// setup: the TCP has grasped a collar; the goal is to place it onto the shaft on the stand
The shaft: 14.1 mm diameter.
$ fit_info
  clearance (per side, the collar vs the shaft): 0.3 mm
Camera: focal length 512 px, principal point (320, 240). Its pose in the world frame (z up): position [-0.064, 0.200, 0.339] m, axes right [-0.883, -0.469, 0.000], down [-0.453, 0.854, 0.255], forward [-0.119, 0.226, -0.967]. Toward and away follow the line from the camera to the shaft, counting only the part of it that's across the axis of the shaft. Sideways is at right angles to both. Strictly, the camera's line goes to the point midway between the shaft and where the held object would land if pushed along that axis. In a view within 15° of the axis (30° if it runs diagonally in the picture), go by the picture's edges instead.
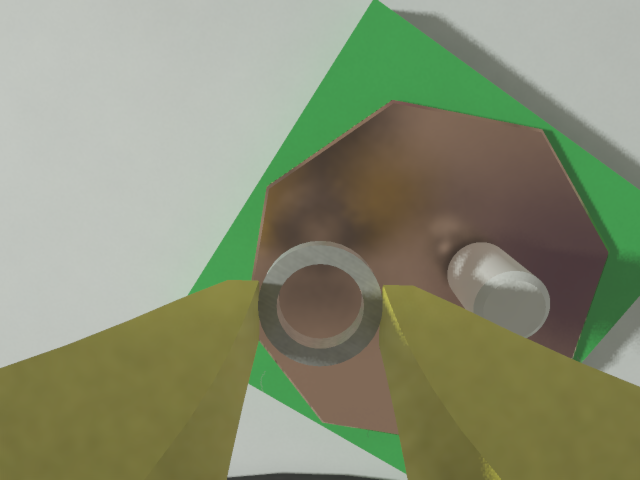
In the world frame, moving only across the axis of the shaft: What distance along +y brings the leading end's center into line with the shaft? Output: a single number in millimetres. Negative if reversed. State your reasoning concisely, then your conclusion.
Move right ≈ 30.2 mm, along [-0.57, -0.82, 0.00]
Move farther from the camera ≈ 18.4 mm, along [-0.82, 0.57, 0.00]
y: 30.2 × -0.82 + 18.4 × 0.57 = -14.3 mm
Answer: -14.3
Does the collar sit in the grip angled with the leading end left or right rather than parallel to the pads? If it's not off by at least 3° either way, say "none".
none
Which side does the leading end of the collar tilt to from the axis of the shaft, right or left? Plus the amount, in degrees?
3° left
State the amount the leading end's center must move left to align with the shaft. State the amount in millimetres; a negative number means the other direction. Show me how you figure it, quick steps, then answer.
Leading end at (320, 298), shaft at (514, 310)
Gap along the axis ≈ 1.2 mm
Pushed straight on, it lands at (320, 296)
Its miss has a component of 168.1 px left
Scale that way ≈ 5.57 px/mm
Offset = 168.1 / 5.57 = 30.2 mm
Answer: -30.2
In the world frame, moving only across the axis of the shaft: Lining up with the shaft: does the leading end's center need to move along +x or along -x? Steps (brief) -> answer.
Move right ≈ 30.2 mm, along [-0.57, -0.82, 0.00]
Move farther from the camera ≈ 18.4 mm, along [-0.82, 0.57, 0.00]
x: 30.2 × -0.57 + 18.4 × -0.82 = -32.3 mm
Answer: -x
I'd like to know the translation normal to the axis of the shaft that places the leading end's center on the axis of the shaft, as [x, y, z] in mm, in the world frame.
[-32.4, -14.2, 0.0]
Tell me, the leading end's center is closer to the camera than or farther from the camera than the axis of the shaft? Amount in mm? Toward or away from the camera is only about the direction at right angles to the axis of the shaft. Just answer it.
18.4 mm closer
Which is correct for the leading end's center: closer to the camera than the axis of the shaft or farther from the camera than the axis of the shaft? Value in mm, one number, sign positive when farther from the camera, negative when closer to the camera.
-18.4
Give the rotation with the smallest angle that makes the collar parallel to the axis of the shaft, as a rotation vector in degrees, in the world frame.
[-5, -3, 0]
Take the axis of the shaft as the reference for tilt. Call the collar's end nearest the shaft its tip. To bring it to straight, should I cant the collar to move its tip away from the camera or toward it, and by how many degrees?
Tip toward the camera, 6°
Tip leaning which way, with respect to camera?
Away from the camera.
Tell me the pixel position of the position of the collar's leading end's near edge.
(293, 247)
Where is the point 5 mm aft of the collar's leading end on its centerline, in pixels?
(320, 306)
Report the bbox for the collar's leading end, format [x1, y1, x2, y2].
[261, 241, 378, 354]
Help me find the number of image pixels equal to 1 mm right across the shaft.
5.7
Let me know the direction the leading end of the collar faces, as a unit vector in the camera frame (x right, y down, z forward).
[0.00, -0.15, 0.99]
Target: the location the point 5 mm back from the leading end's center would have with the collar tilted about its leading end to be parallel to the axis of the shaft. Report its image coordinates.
(320, 309)
